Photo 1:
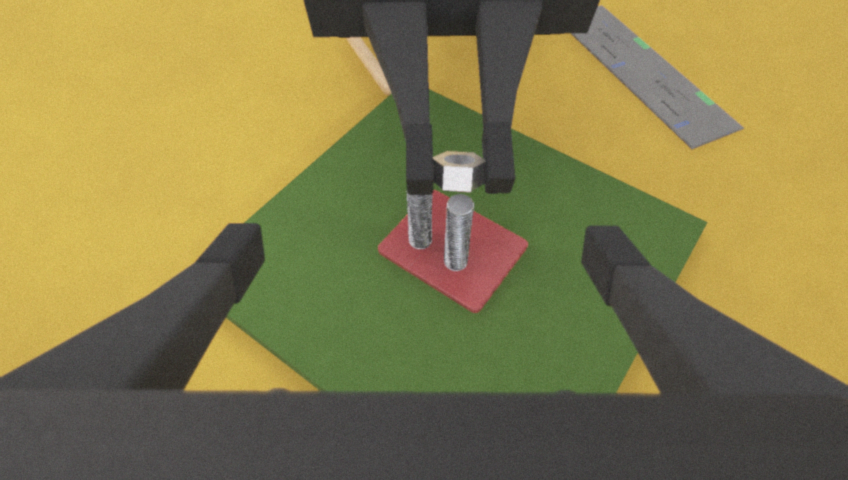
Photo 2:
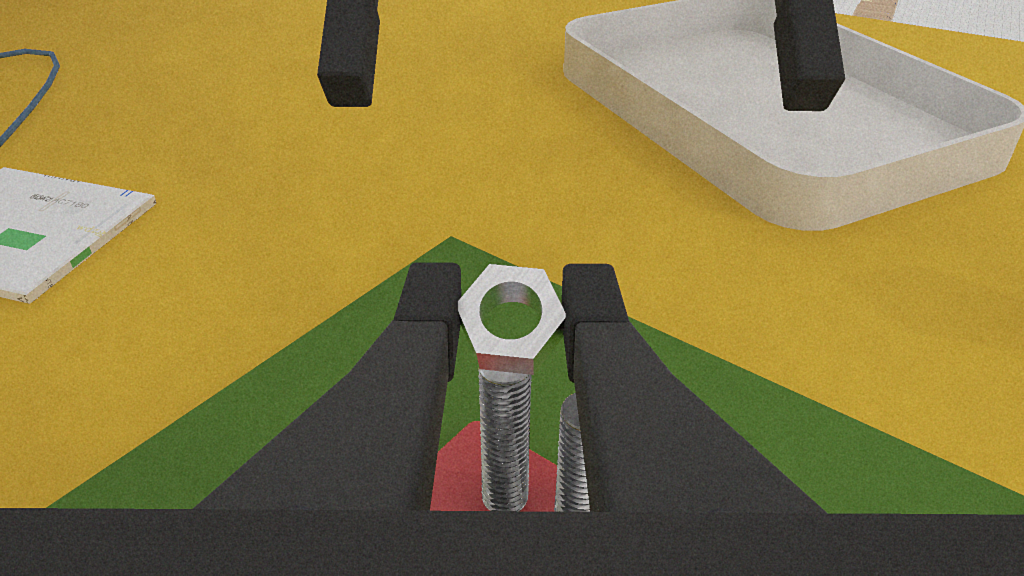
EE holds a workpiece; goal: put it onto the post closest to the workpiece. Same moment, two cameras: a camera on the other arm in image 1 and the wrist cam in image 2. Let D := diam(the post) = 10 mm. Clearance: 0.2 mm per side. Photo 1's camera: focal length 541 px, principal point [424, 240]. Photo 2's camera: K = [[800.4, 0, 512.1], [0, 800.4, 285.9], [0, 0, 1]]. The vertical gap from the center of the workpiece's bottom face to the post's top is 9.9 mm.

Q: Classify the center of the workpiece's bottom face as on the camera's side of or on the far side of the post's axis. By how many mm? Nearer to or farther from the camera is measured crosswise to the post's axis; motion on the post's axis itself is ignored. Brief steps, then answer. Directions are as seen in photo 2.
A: Photo 2: bottom at [512, 329], post at [505, 365]
Photo 1: bottom at [458, 182], post at [460, 204]
Let g be the gap along the axis, d the offset away from photo 2's camera, and s the offset to the right in photo 2
s ≈ 1.3 mm
In photo 2 it looks 6.2 mm out along the axis: 0.73 g + 0.68 d = 6.2
In photo 1 it looks 7.2 mm out along the axis: 0.63 g - 0.77 d - 0.1 s = 7.2
Solving: g = 9.9 mm, d = -1.5 mm
Answer: 1.5 mm to the camera's side

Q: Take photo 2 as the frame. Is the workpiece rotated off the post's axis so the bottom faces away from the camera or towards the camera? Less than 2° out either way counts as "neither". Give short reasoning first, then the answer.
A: If it were straight, the workpiece would be seen about 49° from end-on
It's seen about 22° from end-on
Its rear end leans 49 - 22 = 27° towards the camera, so its bottom points away from the camera
Answer: Away

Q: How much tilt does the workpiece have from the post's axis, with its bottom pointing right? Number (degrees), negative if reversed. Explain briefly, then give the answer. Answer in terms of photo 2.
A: Bottom at [512, 329]
10 mm back along its center line: [510, 306]
If it were straight, that would be at [512, 283]
The difference has a component of 2.3 px left
At about 6.06 px/mm, that's 2.3 / 6.06 = 0.4 mm
Its rear end leans asin(0.4 / 10) = 2° that way, so its bottom points right
Answer: 2
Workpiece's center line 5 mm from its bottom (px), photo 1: [458, 169]
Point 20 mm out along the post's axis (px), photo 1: [463, 165]
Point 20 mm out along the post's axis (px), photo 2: [505, 277]
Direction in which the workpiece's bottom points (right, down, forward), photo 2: [0.03, 0.42, 0.91]
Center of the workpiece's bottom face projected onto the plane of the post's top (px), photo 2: [512, 370]
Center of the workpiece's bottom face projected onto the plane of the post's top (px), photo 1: [456, 200]
